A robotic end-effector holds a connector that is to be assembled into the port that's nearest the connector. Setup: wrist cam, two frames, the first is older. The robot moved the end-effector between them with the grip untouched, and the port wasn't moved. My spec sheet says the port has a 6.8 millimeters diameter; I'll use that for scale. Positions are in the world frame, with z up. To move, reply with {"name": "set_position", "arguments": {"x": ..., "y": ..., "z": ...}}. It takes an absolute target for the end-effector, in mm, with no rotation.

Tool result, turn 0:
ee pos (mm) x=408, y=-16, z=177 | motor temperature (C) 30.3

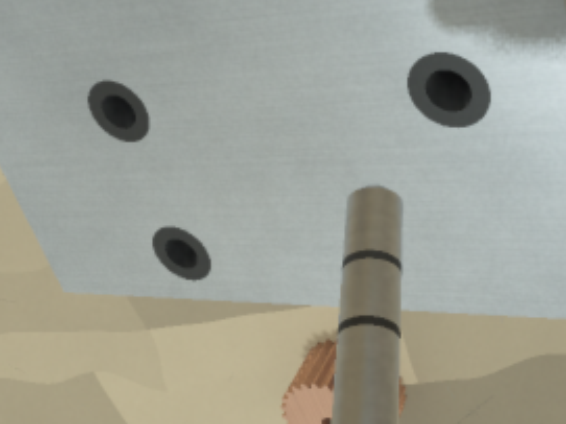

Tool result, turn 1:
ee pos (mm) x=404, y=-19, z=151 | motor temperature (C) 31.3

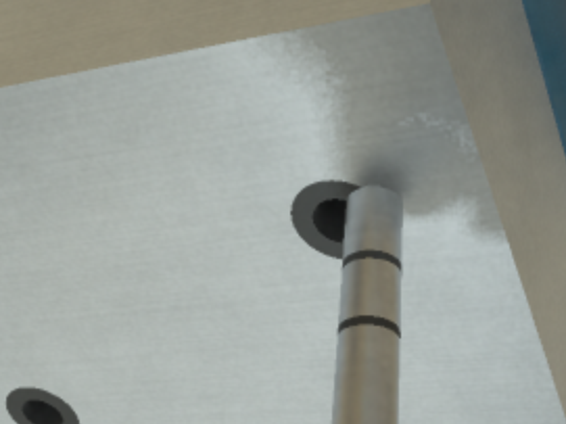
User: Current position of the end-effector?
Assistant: x=404, y=-19, z=151
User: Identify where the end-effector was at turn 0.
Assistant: x=408, y=-16, z=177
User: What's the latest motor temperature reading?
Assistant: 31.3 C
